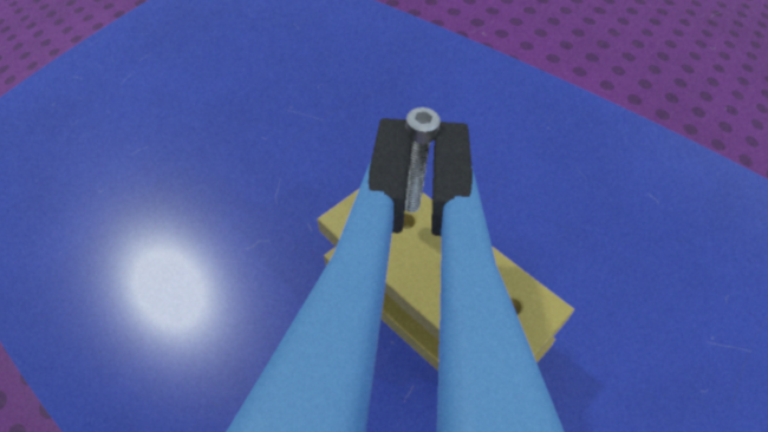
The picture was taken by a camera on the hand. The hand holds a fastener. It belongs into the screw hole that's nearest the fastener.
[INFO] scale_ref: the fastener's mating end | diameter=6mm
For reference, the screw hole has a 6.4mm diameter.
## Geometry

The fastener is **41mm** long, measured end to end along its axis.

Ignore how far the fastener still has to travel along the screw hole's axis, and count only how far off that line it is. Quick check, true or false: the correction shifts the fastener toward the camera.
False

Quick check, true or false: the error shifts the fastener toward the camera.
True

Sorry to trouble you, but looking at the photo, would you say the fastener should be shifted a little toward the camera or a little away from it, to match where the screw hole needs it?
away

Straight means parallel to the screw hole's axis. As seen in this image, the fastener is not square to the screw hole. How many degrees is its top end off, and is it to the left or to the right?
3 degrees, to the right

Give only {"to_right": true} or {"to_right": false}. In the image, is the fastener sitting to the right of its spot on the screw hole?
{"to_right": true}

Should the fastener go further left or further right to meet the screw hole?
left

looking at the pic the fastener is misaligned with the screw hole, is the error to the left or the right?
to the right
